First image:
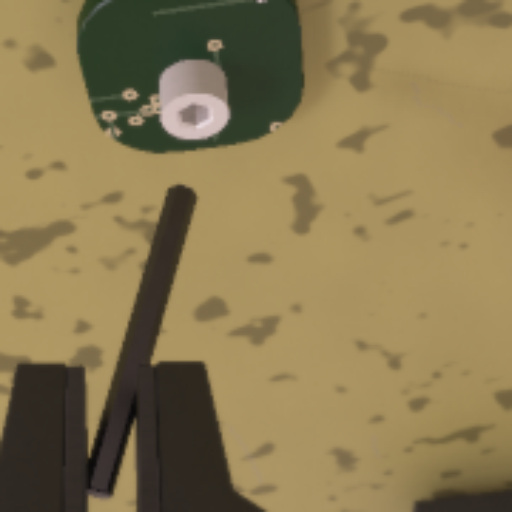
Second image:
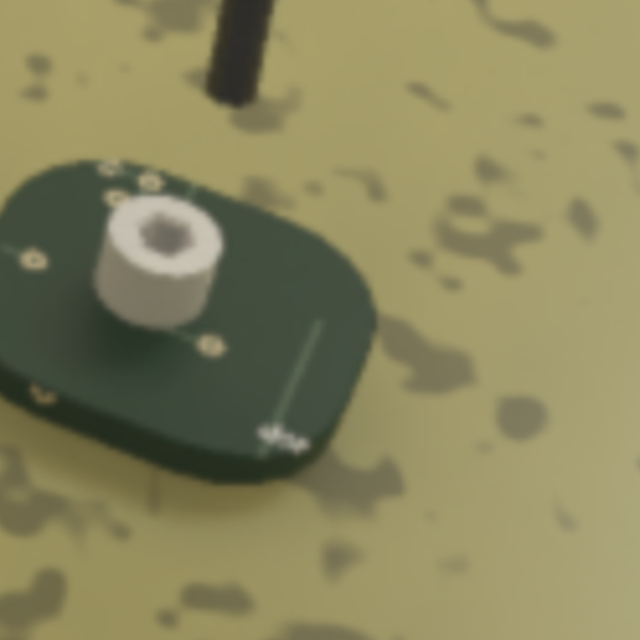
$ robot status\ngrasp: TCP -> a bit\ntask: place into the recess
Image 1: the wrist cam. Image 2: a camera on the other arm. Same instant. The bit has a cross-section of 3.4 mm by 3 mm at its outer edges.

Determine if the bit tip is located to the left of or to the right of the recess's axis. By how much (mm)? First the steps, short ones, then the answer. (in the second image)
Leading end at [229, 100], recess at [165, 234]
Gap along the axis ≈ 11.5 mm
Pushed straight in, it lands at [192, 226]
Its miss has a component of 23.7 px to the right
Scale that way ≈ 14.7 px/mm
Offset = 23.7 / 14.7 = 1.6 mm
Answer: 1.6 mm right

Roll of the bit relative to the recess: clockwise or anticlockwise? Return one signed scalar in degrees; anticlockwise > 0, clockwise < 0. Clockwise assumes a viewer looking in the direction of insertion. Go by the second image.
+11

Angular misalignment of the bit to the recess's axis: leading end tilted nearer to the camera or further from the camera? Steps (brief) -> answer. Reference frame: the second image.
If it were straight, the bit would be seen about 51° from end-on
It's seen about 71° from end-on
Its tail end leans 71 - 51 = 20° further from the camera, so its leading end points nearer to the camera
Answer: Nearer

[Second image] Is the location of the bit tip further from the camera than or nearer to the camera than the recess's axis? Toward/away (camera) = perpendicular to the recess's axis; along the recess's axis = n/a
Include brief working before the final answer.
The second image: leading end at [229, 100], recess at [165, 234]
The first image: leading end at [183, 191], recess at [195, 116]
Let g be the gap along the axis, d the offset away from the second image's camera, and s the offset to the right in the second image
s ≈ 1.6 mm
In the second image it looks 9.7 mm out along the axis: 0.75 g + 0.67 d = 9.7
In the first image it looks -1.9 mm across the axis (right is positive): -0.98 d - 0.19 s = -1.9
Solving: g = 11.5 mm, d = 1.6 mm
Answer: Further

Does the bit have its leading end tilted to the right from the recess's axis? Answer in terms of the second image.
Yes

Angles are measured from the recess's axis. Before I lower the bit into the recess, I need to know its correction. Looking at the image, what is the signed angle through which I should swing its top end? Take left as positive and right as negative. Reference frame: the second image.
-5°
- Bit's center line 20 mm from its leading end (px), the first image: [135, 355]
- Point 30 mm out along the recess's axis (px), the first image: [211, 338]
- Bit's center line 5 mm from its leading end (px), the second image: [242, 28]
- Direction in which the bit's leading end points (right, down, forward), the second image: [-0.13, 0.92, 0.36]
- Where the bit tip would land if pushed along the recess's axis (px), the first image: [177, 110]

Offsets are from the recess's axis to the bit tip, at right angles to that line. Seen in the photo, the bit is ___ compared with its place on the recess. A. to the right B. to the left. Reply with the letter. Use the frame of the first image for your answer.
B

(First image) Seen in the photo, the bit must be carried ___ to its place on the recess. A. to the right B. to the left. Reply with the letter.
A
